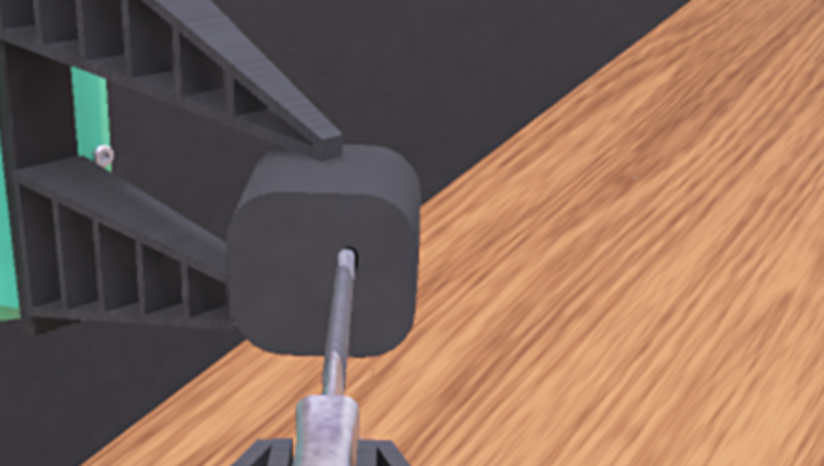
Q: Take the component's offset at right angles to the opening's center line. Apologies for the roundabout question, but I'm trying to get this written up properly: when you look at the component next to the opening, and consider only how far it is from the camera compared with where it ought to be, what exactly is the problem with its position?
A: It's too close to the camera
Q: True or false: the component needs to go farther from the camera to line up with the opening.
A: True
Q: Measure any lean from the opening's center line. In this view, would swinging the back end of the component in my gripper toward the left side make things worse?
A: No
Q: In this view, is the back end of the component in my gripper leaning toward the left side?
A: No
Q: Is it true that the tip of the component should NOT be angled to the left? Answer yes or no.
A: yes
